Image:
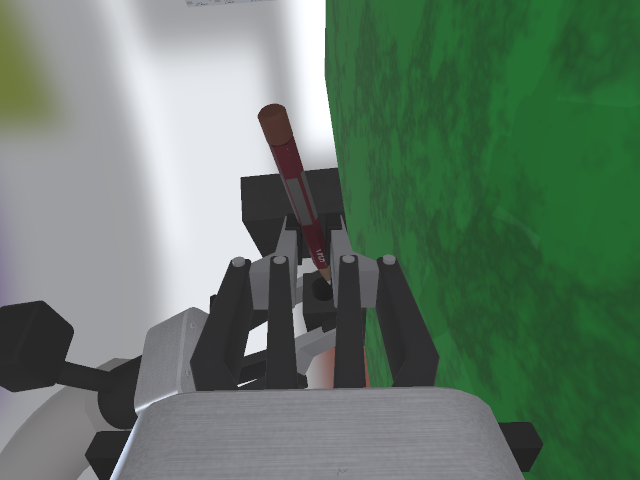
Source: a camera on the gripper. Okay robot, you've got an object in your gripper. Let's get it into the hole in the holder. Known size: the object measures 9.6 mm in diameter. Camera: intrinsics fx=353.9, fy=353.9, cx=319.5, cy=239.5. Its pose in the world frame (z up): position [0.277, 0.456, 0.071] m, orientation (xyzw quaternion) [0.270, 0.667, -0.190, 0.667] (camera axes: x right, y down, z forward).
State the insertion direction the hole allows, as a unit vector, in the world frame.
[1.00, 0.00, -0.04]

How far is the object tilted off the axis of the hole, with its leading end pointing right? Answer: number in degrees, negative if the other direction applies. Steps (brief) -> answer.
Leading end at [329, 283]
50 mm back along its center line: [311, 229]
If it were straight, that would be at [324, 228]
The difference has a component of 12.9 px left
At about 2.17 px/mm, that's 12.9 / 2.17 = 5.9 mm
Its back end leans asin(5.9 / 50) = 7° that way, so its leading end points right
Answer: 7

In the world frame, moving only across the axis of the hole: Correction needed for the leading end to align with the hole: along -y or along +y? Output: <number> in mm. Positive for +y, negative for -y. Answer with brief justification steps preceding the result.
Move right ≈ -3.4 mm, along [-0.04, 0.02, -1.00]
Move to the far side ≈ 3.7 mm, along [0.00, -1.00, -0.02]
y: -3.4 × 0.02 + 3.7 × -1.0 = -3.8 mm
Answer: -3.8

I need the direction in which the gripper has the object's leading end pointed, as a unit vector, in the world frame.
[0.99, 0.01, -0.16]

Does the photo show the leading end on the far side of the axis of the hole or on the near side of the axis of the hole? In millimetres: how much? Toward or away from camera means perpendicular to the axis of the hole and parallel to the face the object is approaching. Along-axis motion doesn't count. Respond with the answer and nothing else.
near side, 3.7 mm

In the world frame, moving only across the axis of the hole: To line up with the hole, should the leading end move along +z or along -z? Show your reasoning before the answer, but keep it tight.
Move right ≈ -3.4 mm, along [-0.04, 0.02, -1.00]
Move to the far side ≈ 3.7 mm, along [0.00, -1.00, -0.02]
z: -3.4 × -1.0 + 3.7 × -0.02 = 3.3 mm
Answer: +z

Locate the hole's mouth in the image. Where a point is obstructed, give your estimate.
[324, 288]

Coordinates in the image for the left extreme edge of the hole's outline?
[310, 290]

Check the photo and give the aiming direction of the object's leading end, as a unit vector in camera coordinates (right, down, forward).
[0.19, 0.60, 0.78]

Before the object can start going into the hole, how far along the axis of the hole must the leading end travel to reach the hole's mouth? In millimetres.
10.9 mm

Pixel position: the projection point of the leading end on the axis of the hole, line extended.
[323, 279]

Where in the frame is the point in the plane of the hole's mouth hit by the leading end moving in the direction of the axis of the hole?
[330, 293]

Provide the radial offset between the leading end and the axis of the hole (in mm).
5.0 mm
